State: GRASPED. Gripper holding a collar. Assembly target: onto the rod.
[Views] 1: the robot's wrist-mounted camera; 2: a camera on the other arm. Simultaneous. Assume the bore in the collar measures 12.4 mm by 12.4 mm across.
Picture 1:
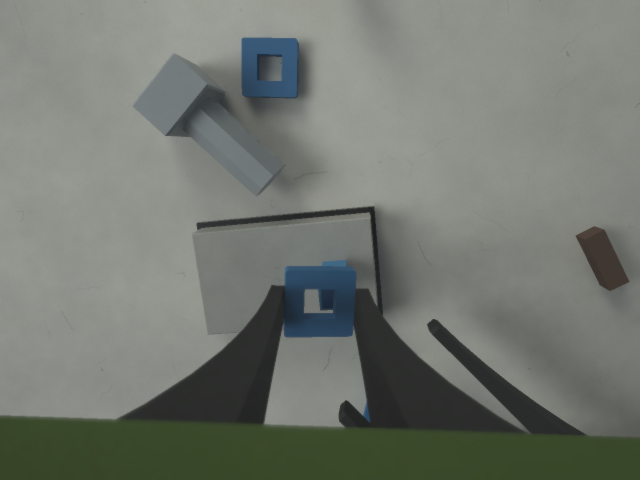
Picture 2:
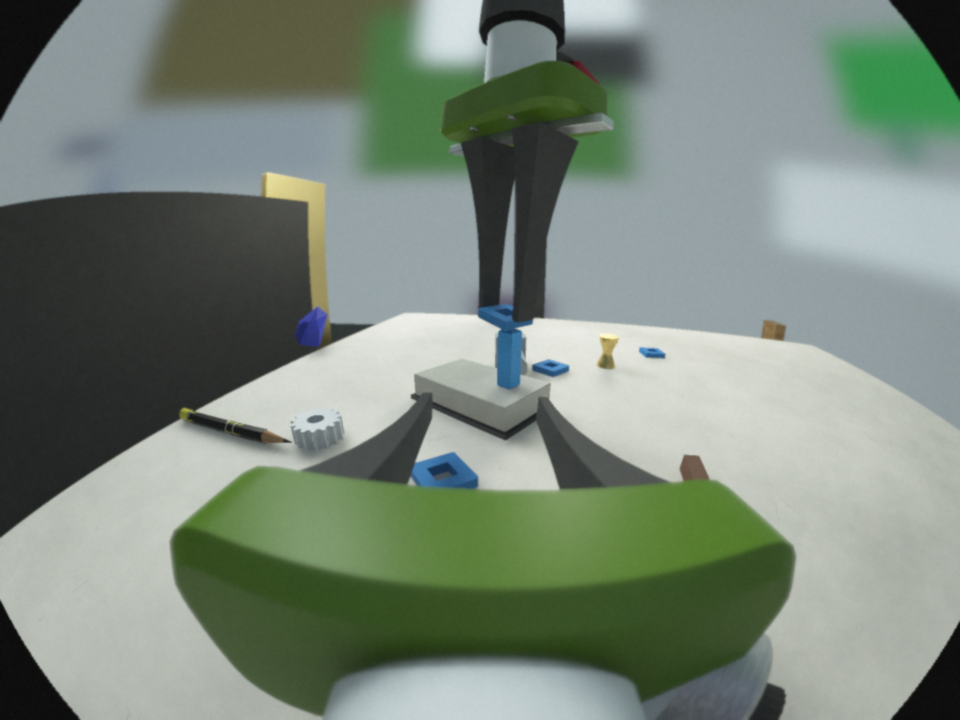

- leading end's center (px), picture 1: (318, 298)
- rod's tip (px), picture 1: (332, 297)
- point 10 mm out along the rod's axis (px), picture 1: (331, 305)
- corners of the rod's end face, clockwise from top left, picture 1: (320, 287), (342, 285), (344, 307), (322, 308)
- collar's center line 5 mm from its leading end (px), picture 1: (319, 303)
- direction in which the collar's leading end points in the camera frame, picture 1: [-0.12, -0.23, 0.97]
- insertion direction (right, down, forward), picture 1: [0.06, -0.20, 0.98]
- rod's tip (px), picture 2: (510, 329)
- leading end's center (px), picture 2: (505, 320)
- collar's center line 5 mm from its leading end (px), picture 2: (506, 314)
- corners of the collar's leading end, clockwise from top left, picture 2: (476, 317), (505, 312), (533, 324), (504, 331)
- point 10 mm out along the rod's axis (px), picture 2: (510, 314)
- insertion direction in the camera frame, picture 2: [-0.01, 0.95, 0.31]
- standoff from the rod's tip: 4.9 mm
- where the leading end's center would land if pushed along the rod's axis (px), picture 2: (505, 328)
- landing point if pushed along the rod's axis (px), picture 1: (319, 294)

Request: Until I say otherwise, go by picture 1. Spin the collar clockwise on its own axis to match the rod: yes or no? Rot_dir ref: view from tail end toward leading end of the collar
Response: no

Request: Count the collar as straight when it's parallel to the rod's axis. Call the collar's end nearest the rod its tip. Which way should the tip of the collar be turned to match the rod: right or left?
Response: Right

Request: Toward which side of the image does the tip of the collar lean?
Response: Left

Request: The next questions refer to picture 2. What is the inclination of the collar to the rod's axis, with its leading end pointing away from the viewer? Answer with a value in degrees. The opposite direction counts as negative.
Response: +8

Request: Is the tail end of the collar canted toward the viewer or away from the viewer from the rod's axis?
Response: toward

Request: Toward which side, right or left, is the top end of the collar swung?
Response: right

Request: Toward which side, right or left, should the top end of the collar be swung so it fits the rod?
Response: left
